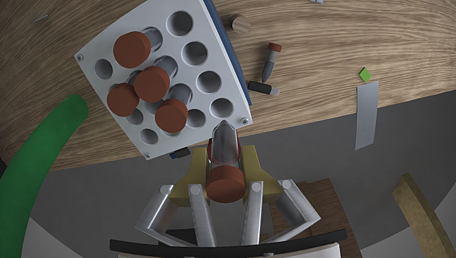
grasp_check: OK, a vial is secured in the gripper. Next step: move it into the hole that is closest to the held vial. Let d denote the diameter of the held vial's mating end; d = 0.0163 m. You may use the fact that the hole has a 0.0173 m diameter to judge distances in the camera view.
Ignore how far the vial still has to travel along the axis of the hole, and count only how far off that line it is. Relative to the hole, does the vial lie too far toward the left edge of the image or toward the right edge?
It lies too far toward the right edge.
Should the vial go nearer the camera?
Yes
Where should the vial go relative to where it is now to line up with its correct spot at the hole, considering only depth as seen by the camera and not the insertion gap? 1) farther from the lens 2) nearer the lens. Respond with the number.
2
